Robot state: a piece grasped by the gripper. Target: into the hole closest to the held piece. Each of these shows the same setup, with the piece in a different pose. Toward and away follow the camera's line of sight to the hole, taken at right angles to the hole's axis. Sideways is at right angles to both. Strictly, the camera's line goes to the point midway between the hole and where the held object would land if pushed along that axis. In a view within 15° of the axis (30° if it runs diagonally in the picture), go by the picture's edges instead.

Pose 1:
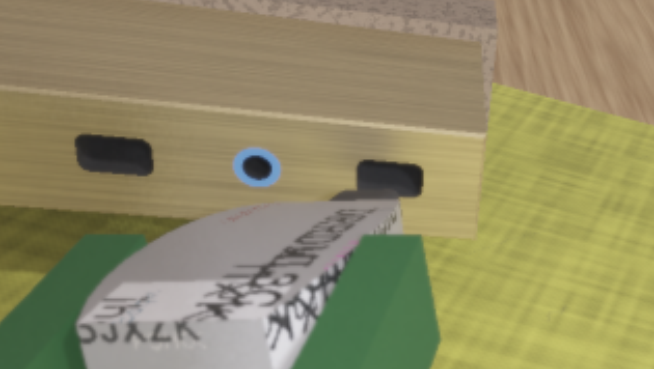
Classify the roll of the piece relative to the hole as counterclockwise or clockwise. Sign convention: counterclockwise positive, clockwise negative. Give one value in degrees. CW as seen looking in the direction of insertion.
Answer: 12
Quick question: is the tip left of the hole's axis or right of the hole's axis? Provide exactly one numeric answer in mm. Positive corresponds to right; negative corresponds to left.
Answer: -2.4
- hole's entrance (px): (390, 179)
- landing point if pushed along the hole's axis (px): (374, 179)

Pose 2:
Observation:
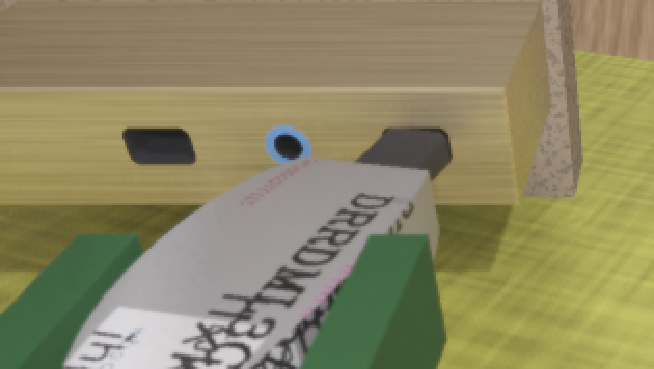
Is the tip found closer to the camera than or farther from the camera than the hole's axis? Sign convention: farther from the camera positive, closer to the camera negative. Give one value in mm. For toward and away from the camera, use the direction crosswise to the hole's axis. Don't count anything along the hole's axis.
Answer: -2.7
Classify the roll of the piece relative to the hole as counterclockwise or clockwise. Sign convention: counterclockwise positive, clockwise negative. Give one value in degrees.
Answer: 0
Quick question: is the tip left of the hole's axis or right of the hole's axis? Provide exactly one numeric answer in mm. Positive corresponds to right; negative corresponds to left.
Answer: 0.3
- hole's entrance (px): (417, 146)
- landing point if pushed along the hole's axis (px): (426, 133)
